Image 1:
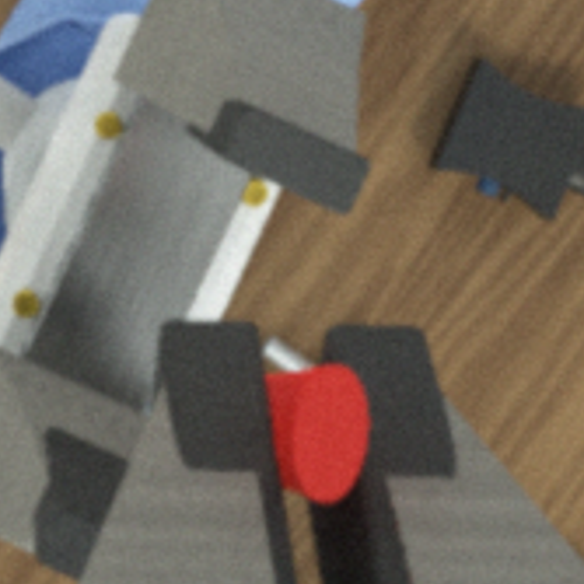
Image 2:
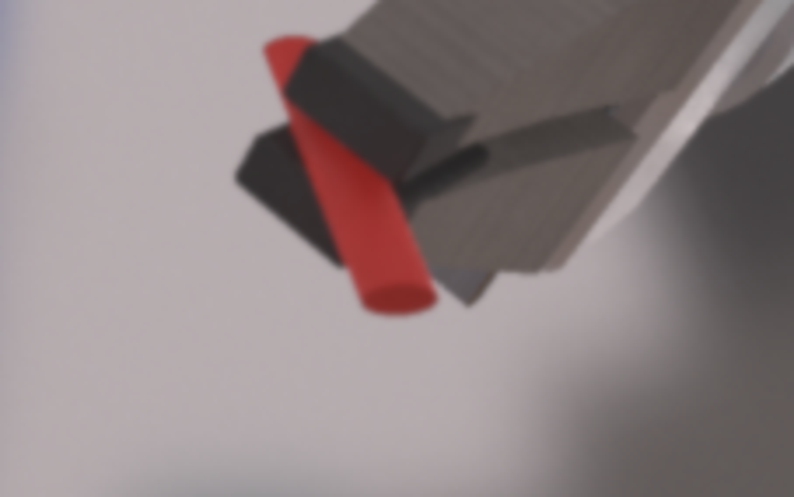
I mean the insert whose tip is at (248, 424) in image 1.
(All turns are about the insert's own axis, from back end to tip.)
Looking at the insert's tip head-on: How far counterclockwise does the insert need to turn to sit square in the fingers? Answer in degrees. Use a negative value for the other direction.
-10

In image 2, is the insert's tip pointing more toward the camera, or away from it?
toward
